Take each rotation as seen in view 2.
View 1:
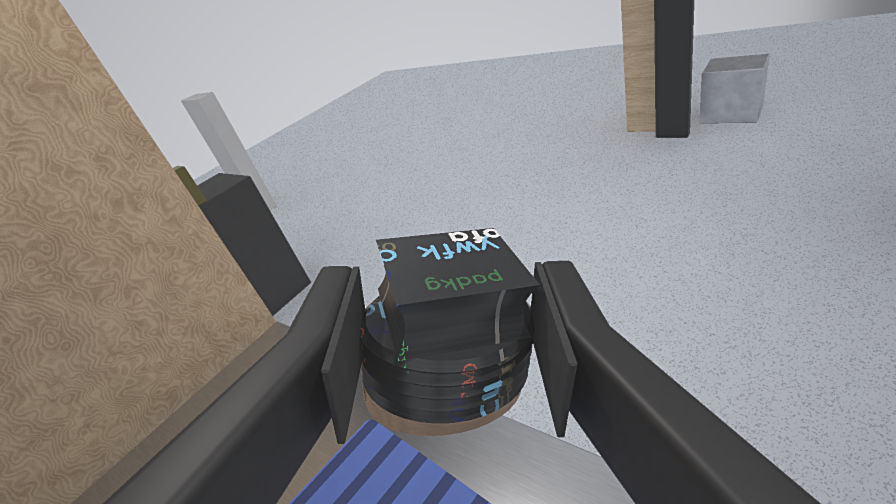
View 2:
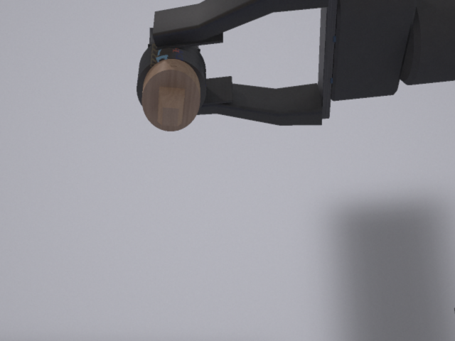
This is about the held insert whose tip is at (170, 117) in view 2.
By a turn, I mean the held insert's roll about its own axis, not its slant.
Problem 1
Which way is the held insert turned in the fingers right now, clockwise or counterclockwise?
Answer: clockwise
